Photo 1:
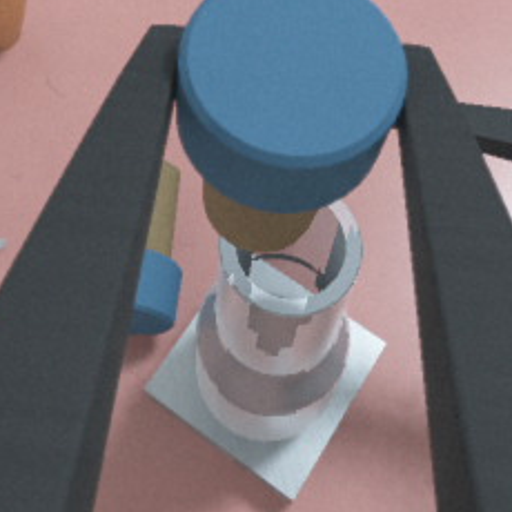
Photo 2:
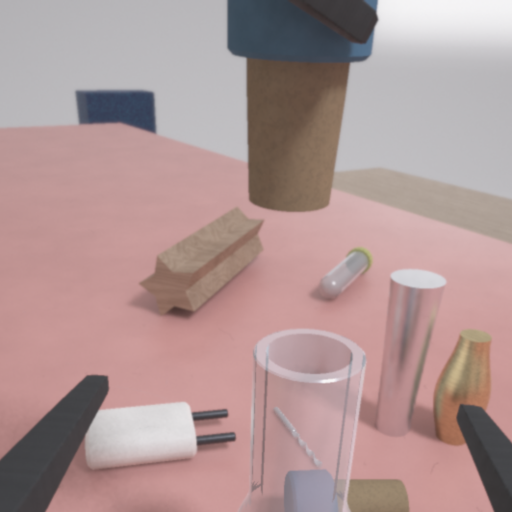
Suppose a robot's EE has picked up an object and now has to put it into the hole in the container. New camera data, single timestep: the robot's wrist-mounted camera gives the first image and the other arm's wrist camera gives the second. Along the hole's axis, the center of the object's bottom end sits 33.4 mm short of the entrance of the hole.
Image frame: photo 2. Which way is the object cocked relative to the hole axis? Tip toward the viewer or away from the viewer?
Away

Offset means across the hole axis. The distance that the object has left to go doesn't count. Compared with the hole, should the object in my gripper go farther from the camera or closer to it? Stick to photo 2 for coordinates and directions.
It should go closer to the camera.

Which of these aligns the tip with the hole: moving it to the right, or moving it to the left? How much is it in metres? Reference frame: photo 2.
0.0068 m right

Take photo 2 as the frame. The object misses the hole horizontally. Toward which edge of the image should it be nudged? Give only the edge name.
right

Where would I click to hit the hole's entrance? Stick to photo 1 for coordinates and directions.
[290, 244]

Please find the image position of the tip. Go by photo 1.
[259, 197]

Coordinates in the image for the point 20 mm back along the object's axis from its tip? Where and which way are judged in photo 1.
[274, 140]

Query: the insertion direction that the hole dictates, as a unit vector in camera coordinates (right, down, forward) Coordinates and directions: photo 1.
[-0.03, 0.55, 0.83]

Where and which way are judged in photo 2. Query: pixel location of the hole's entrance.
[309, 352]

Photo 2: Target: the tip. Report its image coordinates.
[289, 199]

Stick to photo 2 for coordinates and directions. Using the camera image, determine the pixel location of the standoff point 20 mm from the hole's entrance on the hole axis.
[316, 270]

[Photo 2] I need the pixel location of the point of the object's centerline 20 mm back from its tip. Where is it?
[295, 96]

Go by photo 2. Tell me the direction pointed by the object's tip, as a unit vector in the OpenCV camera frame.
[-0.04, 0.84, 0.54]

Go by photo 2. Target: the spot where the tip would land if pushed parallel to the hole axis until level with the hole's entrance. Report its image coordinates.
[281, 340]

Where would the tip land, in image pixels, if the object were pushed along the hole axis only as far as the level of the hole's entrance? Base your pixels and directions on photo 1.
[251, 270]
